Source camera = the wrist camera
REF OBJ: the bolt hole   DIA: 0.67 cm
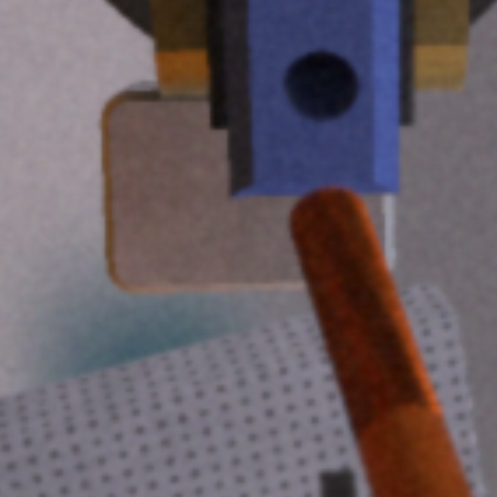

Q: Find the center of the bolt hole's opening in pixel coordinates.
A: (320,86)
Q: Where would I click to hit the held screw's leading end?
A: (326,216)
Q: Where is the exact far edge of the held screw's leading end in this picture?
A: (326,246)
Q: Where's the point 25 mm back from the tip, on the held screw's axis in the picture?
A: (412,468)
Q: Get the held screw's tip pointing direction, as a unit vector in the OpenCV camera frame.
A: [-0.19, -0.55, 0.81]
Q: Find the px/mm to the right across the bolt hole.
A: 11.4
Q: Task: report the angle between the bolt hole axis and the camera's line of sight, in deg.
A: 22°
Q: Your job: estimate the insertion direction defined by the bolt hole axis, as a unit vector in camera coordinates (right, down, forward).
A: [0.00, -0.36, 0.93]
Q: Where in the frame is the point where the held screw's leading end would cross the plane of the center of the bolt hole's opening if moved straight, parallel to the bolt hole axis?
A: (319,89)
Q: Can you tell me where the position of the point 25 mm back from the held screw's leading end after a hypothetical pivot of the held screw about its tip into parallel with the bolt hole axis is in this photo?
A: (336,403)
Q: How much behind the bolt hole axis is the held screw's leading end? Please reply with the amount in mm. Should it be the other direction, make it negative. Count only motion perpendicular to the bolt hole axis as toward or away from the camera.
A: 0.2
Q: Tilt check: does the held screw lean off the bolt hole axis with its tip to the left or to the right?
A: Left
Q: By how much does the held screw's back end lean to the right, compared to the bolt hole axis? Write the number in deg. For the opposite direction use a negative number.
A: 10
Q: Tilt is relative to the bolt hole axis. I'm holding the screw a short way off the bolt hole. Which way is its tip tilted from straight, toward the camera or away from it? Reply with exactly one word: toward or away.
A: toward
